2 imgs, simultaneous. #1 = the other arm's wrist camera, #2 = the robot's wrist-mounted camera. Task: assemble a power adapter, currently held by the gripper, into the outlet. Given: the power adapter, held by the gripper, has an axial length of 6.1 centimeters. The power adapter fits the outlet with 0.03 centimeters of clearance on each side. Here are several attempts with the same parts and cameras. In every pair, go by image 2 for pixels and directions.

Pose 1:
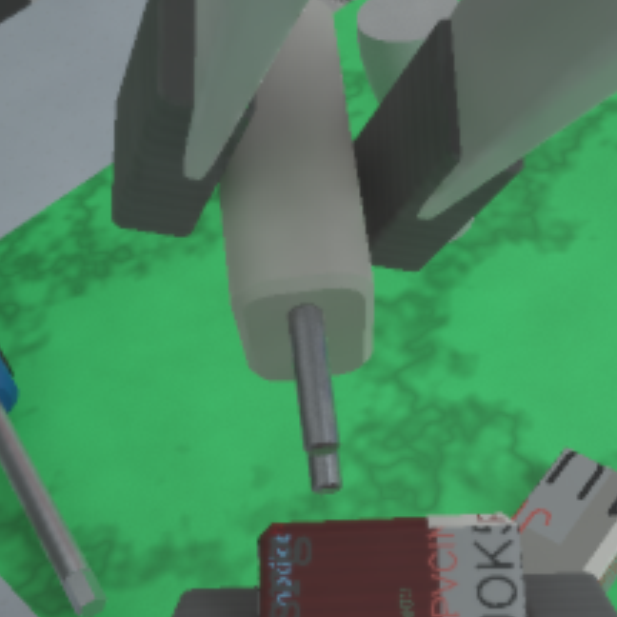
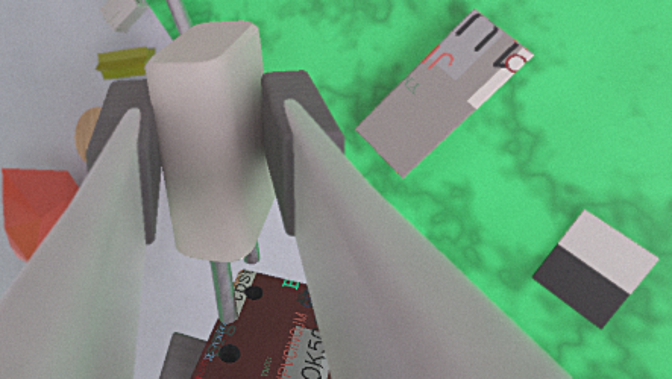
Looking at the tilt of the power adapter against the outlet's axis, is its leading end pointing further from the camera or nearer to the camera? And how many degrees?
nearer, 2.3°
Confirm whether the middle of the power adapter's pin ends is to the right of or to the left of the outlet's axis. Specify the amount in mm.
0.0 mm
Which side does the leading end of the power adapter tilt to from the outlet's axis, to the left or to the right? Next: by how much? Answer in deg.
right, 5.1°
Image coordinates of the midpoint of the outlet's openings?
[242, 321]

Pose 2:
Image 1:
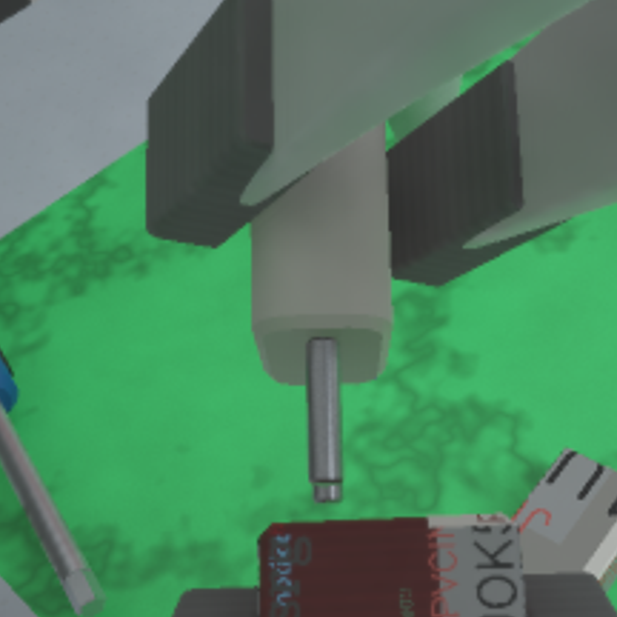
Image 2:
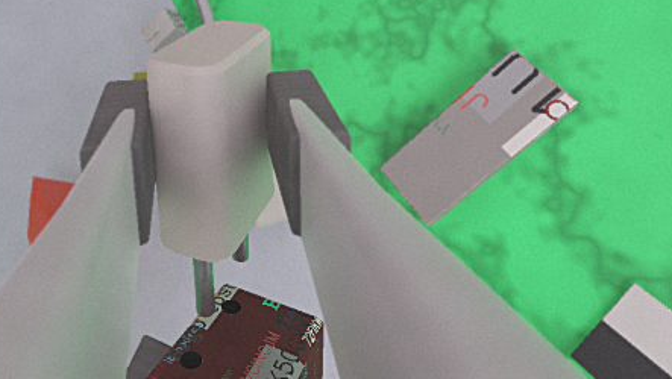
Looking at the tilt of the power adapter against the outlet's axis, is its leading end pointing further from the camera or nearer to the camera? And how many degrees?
further, 5.4°
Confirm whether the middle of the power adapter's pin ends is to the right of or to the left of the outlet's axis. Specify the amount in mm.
right, 2.9 mm
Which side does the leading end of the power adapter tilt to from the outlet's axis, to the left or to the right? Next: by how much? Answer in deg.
right, 2.5°
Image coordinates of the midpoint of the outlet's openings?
[212, 331]

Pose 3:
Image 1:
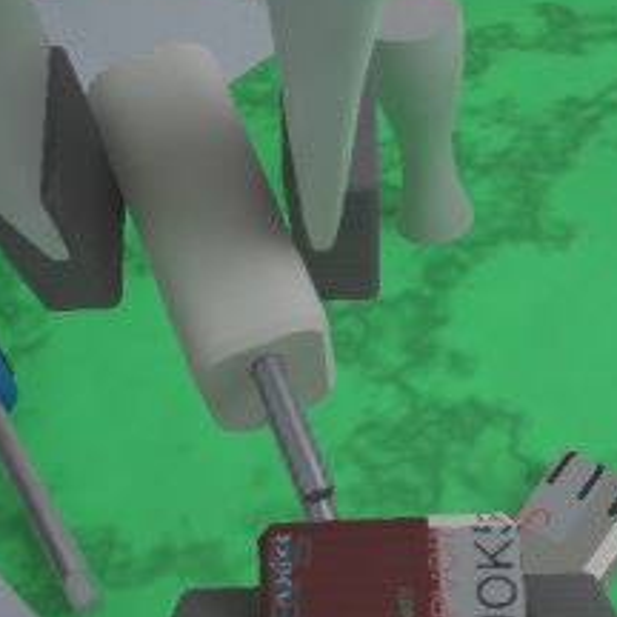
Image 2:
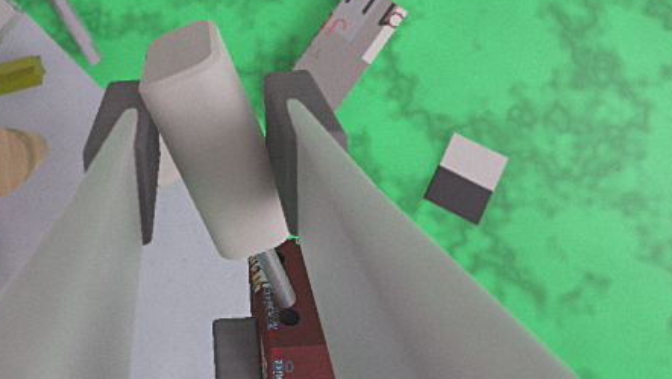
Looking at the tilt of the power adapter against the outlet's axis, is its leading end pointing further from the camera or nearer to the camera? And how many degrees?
further, 3.4°
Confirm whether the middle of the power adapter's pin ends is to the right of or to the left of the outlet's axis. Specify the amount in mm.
left, 0.2 mm
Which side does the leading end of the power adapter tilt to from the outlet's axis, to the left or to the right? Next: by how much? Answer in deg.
right, 19.8°
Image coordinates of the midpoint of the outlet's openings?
[281, 285]

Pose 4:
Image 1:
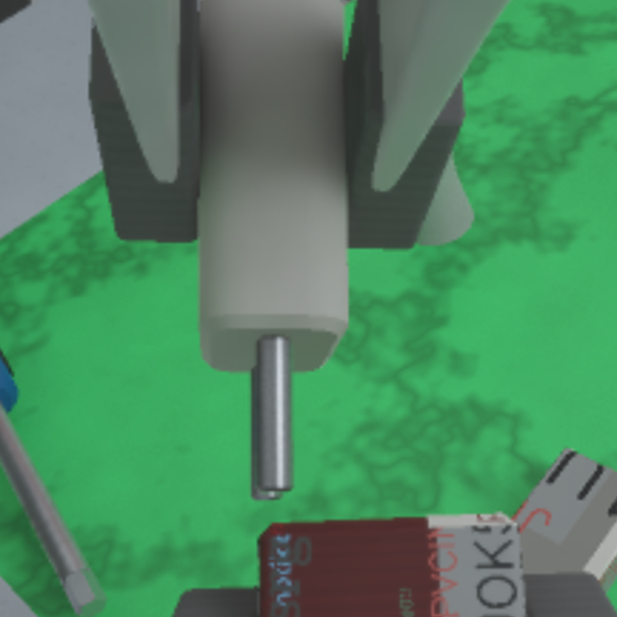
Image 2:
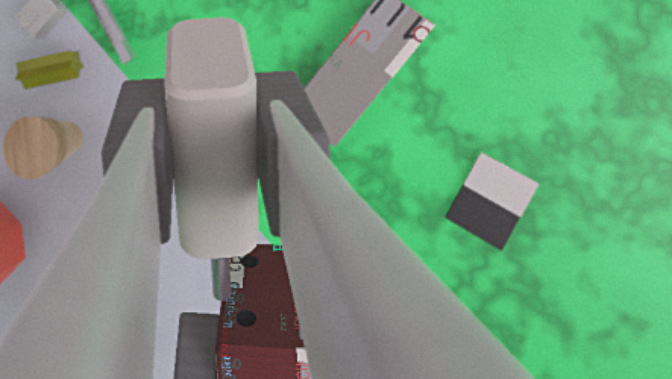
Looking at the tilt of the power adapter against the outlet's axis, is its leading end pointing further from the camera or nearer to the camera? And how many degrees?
further, 10.2°
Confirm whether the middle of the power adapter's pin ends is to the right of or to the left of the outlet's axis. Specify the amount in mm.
left, 6.8 mm
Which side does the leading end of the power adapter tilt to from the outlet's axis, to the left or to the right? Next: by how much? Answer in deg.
left, 0.2°
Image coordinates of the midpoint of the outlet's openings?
[247, 287]

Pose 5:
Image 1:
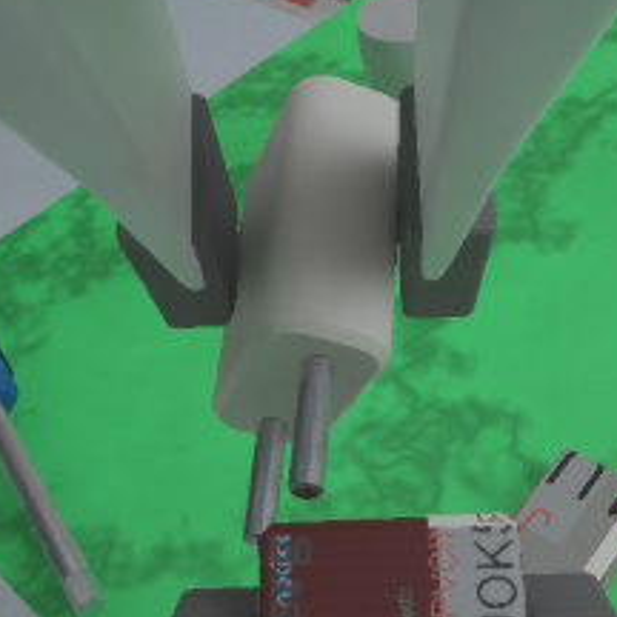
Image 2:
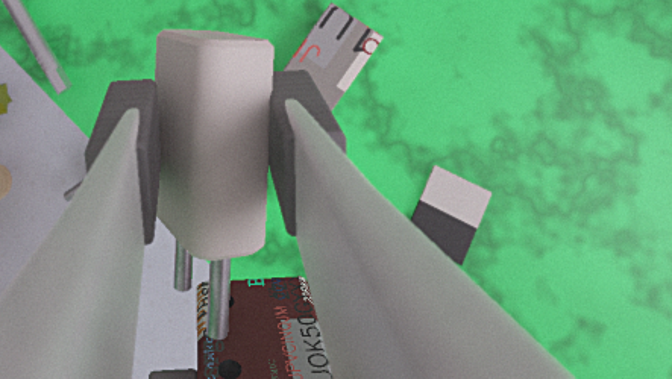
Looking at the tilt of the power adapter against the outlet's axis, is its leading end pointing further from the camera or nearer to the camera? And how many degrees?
nearer, 10.3°
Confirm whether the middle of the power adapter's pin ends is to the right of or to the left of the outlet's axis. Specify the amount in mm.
left, 5.9 mm
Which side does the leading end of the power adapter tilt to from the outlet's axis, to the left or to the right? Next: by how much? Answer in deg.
left, 6.0°
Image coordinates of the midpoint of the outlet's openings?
[226, 332]

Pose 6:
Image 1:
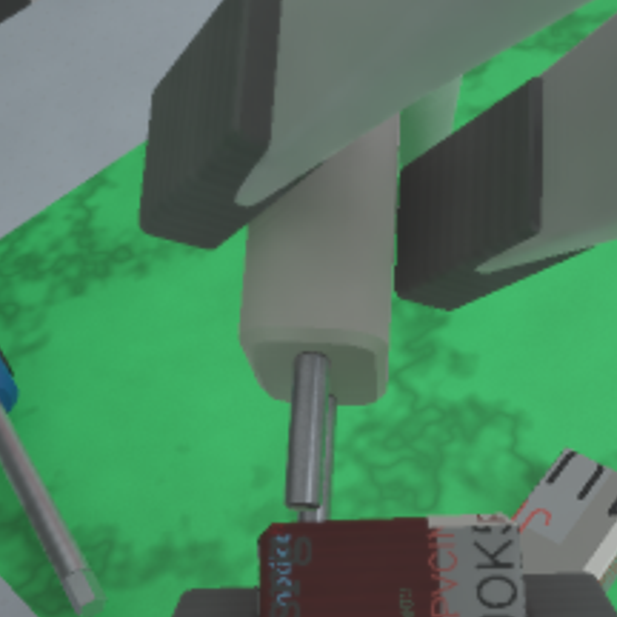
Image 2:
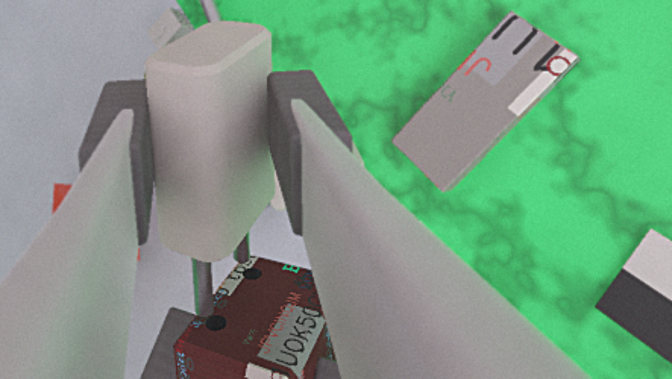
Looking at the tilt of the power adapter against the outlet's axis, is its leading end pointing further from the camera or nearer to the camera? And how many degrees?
further, 6.4°
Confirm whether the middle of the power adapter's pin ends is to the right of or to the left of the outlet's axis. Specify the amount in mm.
left, 2.3 mm
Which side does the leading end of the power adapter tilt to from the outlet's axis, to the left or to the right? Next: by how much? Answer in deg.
left, 2.2°
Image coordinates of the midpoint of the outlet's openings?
[235, 296]
